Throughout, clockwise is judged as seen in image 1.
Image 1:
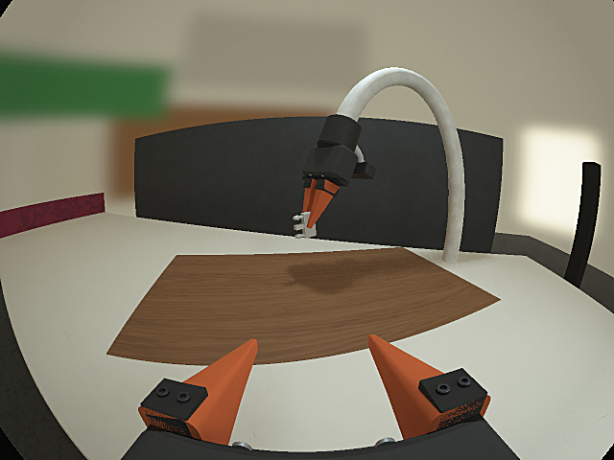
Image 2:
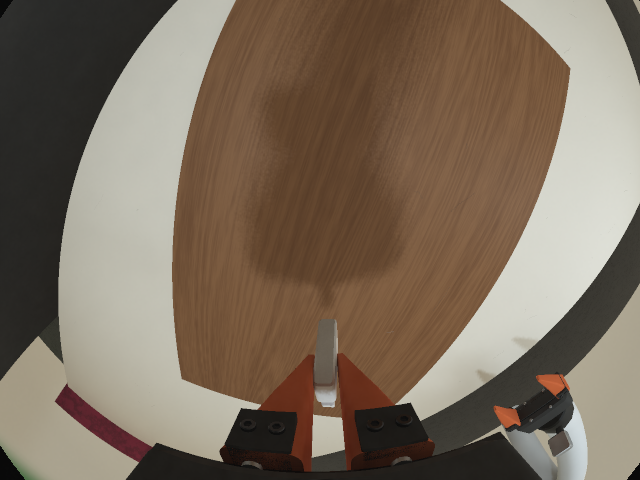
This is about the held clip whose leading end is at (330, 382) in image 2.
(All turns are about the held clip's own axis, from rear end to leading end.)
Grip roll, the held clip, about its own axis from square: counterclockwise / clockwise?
counterclockwise
